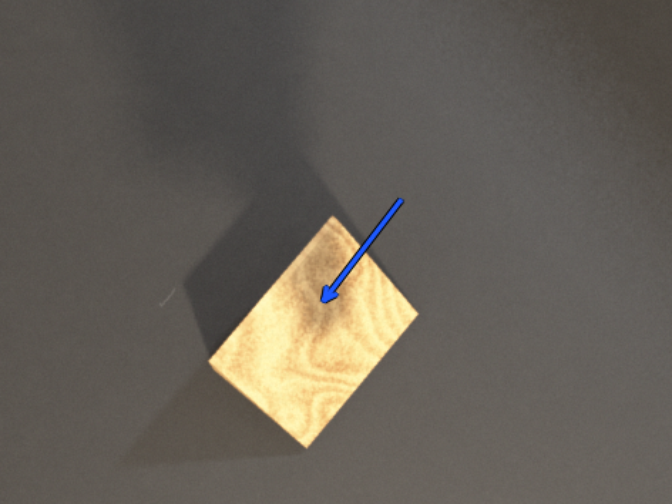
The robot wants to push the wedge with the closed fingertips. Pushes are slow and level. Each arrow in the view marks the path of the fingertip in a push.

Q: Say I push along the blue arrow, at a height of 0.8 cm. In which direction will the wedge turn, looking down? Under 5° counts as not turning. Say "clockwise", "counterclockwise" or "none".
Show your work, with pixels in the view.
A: The push goes from [400, 200] to [324, 300].
In the view, it goes mostly down.
The center of mass is at [303, 326].
The push's line passes through the center of mass.
Pushing down, through the center of mass, slides it with almost no turn.
Answer: none
